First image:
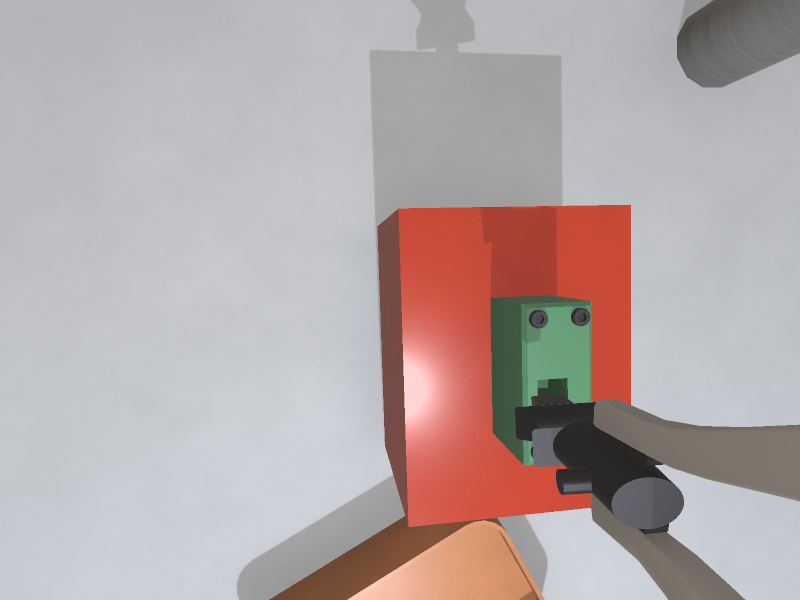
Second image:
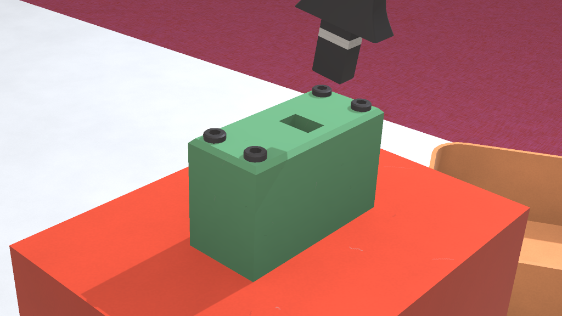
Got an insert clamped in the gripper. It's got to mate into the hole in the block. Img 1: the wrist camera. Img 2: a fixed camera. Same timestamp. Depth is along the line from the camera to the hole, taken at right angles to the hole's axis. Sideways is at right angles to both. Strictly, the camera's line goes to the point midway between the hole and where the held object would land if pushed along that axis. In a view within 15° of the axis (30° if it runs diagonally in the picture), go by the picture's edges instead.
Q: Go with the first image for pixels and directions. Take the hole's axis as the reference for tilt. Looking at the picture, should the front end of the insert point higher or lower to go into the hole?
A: lower
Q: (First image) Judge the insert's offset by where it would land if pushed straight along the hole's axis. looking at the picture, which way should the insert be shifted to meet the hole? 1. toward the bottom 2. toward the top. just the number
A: 2
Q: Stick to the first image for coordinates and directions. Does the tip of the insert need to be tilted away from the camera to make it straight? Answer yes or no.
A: no
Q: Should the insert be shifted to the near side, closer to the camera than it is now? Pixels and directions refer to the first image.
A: No
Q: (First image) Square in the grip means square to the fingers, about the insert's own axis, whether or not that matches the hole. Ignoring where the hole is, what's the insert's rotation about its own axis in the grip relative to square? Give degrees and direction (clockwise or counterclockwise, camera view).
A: 4° counterclockwise
